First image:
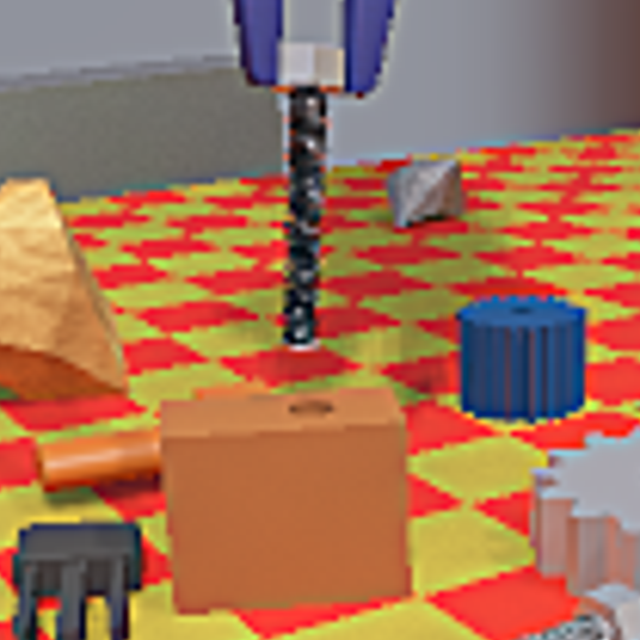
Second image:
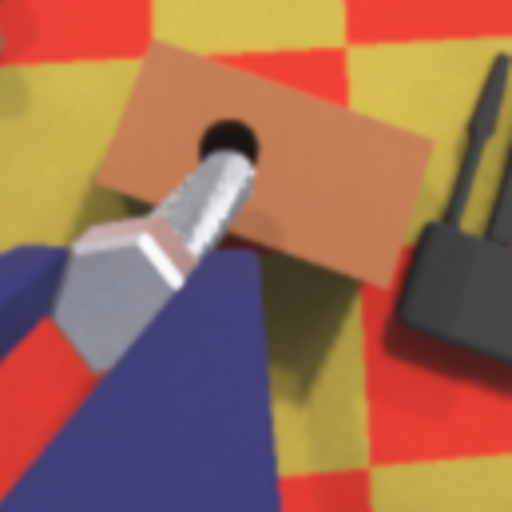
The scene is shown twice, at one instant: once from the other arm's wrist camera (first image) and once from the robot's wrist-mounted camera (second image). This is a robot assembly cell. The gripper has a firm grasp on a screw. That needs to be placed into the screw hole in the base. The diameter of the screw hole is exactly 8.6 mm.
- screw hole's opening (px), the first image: (311, 408)
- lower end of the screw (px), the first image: (299, 347)
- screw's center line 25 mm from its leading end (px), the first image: (304, 209)
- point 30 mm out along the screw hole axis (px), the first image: (304, 245)
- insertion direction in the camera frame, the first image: [0.03, 0.96, 0.27]
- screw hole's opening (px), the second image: (228, 150)
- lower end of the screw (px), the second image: (226, 180)
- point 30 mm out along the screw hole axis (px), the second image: (227, 141)
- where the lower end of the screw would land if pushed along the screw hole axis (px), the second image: (226, 181)
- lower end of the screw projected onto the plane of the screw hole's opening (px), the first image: (302, 401)
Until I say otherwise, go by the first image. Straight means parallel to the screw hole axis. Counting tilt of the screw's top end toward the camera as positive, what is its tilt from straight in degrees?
-16°
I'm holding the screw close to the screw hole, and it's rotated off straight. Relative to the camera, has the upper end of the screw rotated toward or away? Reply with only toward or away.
away
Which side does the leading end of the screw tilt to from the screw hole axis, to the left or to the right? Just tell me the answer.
left
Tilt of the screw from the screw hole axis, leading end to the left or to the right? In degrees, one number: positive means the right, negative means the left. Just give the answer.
-4
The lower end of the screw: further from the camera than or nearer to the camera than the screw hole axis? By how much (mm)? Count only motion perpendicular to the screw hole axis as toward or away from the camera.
4 mm further
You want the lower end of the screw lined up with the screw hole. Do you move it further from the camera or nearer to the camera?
nearer
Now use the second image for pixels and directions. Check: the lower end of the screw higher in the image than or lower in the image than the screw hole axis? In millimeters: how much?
4 mm lower
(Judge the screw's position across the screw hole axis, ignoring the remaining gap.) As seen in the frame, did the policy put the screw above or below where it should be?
Below
